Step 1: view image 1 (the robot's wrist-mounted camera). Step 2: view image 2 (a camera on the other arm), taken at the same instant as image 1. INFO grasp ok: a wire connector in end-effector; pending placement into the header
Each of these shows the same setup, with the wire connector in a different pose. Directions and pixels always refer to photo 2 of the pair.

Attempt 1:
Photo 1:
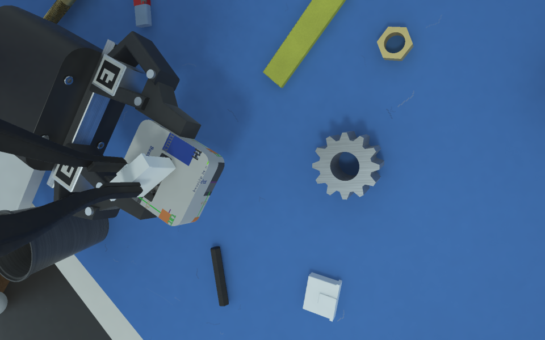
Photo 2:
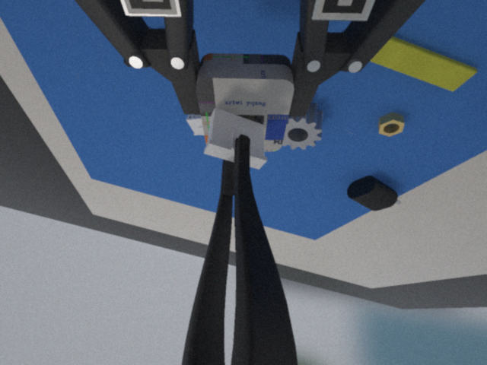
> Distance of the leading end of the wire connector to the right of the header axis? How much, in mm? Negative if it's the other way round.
0.0
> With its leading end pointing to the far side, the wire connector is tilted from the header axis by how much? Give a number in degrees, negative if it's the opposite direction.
0
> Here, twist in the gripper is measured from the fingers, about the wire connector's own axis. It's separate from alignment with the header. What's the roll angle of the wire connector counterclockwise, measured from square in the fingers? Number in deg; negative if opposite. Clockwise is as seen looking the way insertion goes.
0
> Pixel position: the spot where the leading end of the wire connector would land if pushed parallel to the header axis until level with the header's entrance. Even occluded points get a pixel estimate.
(237, 120)

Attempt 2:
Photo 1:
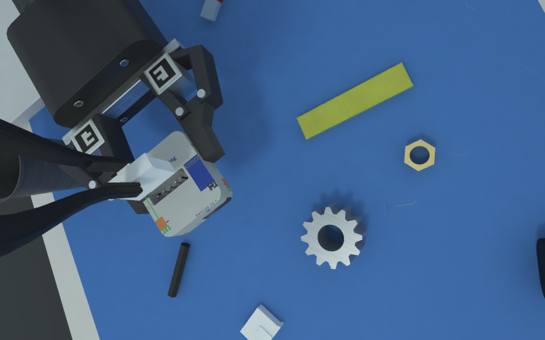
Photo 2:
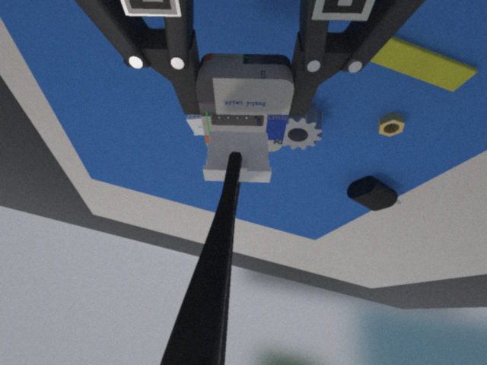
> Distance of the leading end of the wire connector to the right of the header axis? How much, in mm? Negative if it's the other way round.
0.8
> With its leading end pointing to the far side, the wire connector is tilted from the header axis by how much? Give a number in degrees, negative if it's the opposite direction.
3
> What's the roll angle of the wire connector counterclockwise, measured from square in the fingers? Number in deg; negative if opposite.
0
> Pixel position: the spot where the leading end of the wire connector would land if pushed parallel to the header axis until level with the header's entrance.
(239, 117)

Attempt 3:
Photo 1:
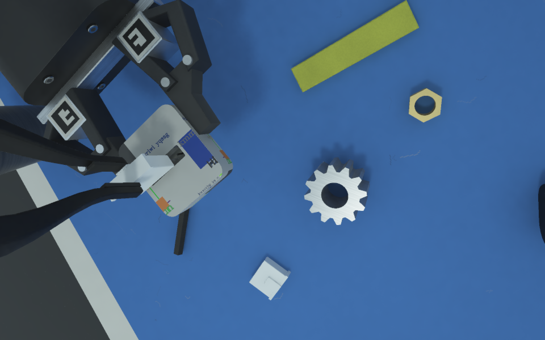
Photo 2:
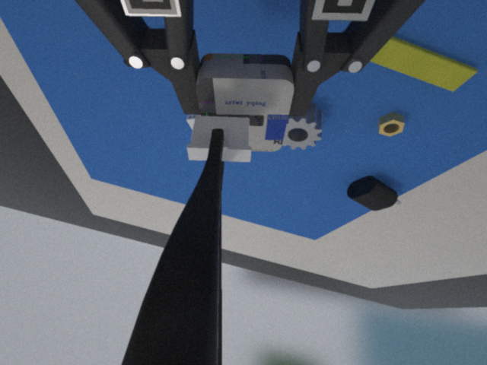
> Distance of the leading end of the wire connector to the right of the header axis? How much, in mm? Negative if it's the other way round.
-6.8
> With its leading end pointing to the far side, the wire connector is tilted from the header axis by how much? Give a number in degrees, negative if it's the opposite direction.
6
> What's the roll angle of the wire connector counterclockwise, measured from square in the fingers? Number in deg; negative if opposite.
0
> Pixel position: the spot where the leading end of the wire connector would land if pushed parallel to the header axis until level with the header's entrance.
(222, 120)
